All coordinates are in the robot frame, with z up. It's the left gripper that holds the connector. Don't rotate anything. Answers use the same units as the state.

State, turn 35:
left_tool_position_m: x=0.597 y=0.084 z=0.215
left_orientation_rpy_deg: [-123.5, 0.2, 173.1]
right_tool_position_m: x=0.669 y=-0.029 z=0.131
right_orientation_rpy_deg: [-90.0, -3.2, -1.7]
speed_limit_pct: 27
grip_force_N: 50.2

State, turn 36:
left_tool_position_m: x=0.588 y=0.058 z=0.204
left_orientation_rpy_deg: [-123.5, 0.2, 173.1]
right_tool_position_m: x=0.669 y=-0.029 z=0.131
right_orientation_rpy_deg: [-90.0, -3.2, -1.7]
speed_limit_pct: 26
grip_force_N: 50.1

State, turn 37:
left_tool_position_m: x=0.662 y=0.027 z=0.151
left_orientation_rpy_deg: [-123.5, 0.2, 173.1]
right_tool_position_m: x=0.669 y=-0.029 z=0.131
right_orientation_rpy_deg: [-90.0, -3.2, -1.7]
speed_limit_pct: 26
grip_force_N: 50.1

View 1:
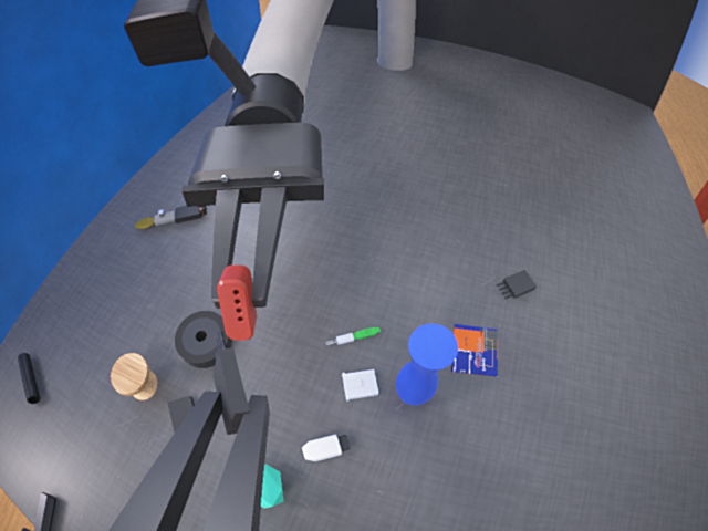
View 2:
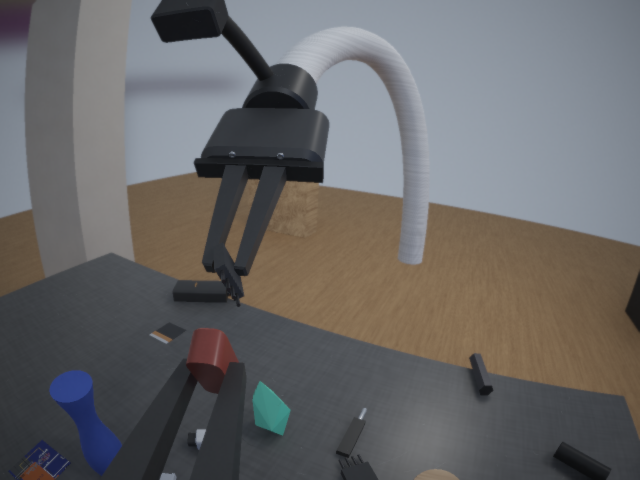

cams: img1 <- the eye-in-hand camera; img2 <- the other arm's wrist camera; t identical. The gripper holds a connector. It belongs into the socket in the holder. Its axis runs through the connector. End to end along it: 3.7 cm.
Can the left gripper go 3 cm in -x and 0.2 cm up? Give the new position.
x=0.632 y=0.027 z=0.153
